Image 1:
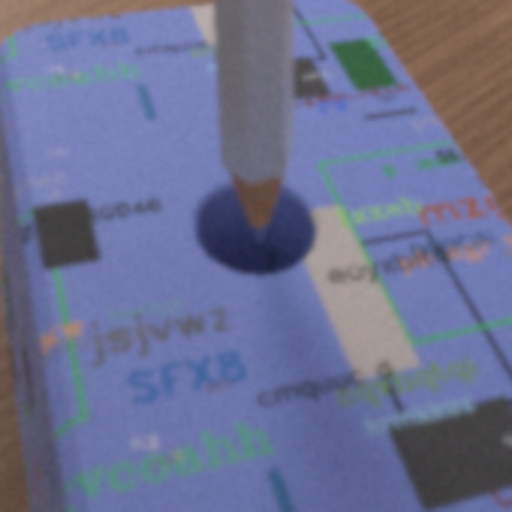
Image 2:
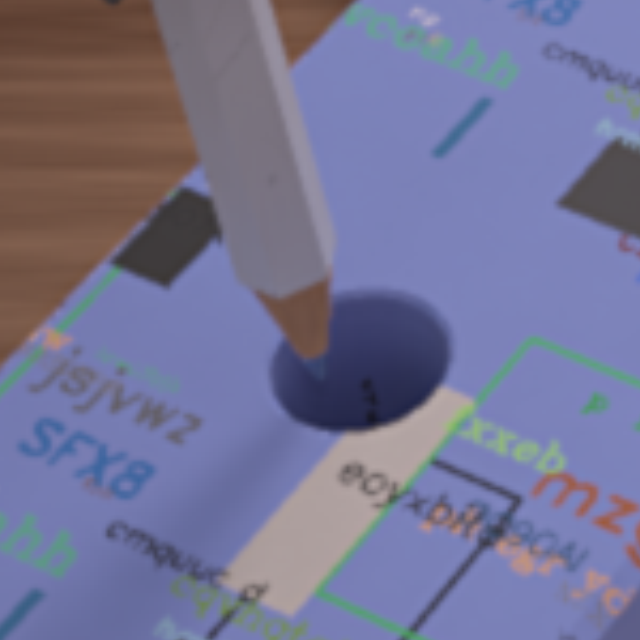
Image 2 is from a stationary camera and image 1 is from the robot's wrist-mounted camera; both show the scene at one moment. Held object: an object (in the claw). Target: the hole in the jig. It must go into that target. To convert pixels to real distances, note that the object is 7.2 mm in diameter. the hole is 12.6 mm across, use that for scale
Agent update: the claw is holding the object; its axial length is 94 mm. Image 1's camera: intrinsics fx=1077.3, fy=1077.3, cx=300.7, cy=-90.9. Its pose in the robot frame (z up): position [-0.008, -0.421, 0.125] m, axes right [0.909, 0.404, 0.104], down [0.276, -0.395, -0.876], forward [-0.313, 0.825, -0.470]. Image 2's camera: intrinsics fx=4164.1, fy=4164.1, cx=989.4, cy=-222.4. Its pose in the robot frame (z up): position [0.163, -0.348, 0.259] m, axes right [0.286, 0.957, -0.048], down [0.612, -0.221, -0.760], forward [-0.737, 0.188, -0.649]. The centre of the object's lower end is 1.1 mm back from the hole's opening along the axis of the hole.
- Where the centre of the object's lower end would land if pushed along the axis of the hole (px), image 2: (323, 386)

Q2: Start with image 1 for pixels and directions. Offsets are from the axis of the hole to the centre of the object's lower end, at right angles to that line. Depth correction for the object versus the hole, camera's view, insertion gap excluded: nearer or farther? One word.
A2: farther

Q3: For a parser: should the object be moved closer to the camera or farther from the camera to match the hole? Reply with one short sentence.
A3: It should be moved farther from the camera.
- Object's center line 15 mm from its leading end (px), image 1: (256, 121)

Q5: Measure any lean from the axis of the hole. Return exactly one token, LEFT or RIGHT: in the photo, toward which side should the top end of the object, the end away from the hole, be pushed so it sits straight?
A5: RIGHT

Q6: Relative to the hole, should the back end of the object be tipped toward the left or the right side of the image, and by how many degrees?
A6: Toward the right side, 6 degrees
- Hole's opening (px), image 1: (256, 224)
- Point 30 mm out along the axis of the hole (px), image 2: (291, 49)
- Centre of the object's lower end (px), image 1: (259, 239)
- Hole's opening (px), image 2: (358, 359)
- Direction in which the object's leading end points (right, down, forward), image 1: [0.00, 0.88, 0.47]

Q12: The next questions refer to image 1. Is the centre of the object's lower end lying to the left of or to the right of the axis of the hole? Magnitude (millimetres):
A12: 1 mm right
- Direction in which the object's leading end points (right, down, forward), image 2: [0.12, 0.80, 0.58]
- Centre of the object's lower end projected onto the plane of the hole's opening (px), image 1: (258, 248)

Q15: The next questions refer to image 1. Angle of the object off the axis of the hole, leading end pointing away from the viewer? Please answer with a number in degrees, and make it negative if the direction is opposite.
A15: 0
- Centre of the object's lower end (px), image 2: (320, 375)

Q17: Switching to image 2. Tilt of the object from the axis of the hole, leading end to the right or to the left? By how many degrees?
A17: 3° right

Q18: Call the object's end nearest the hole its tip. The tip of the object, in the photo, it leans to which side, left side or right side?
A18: right
